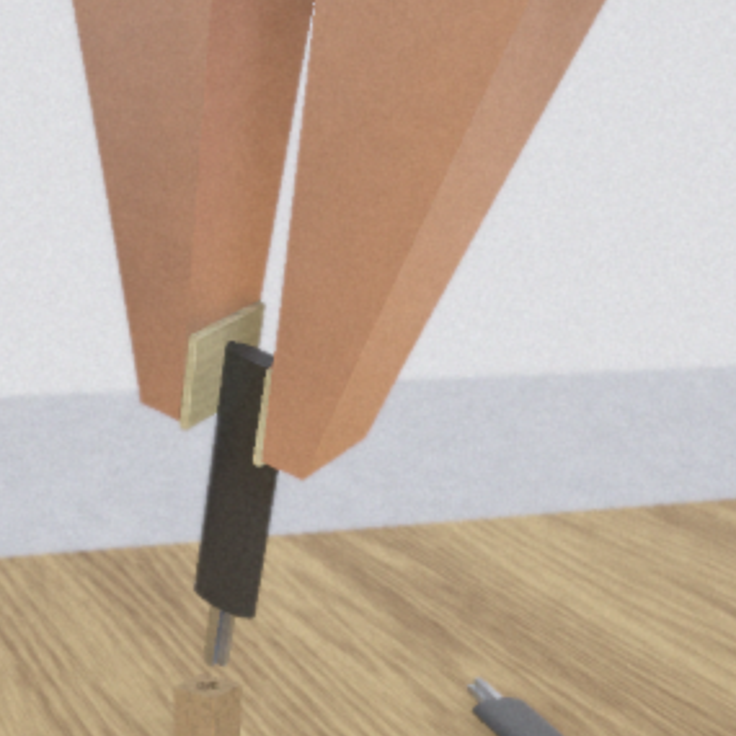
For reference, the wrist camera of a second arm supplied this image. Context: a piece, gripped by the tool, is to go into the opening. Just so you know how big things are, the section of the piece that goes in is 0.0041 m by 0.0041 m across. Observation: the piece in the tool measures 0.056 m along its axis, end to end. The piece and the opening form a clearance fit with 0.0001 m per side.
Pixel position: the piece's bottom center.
(215, 660)
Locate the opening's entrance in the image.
(208, 685)
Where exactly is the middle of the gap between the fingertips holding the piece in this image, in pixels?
(252, 427)
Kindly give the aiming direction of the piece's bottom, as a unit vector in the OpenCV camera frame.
[-0.17, 0.80, 0.58]
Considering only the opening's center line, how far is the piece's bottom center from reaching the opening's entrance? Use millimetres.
5 mm
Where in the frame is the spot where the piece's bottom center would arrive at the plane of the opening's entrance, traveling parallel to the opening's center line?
(215, 687)
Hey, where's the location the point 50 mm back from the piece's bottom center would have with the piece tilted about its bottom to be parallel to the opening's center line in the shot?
(218, 356)
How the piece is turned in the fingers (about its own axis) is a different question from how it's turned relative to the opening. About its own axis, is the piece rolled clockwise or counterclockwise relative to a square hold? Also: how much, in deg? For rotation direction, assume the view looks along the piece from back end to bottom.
Unclear from this view: probably between 14 deg clockwise and 33 deg counterclockwise. A closer look or another angle would help.
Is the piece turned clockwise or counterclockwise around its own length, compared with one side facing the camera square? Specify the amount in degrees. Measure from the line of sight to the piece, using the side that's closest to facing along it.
Unclear from this view: probably between 61 deg clockwise and 13 deg clockwise. I'd look again from closer, or from another side.
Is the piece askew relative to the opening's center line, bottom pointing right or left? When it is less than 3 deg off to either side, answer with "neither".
left
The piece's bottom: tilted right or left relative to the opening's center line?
left
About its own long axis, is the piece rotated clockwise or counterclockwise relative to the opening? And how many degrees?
Hard to tell from this view: somewhere between 31 deg clockwise and 16 deg counterclockwise. A closer look or another angle would help.
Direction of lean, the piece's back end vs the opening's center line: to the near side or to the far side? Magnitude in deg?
near side, 18 deg
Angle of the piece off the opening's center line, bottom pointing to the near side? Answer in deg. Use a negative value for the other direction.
-18
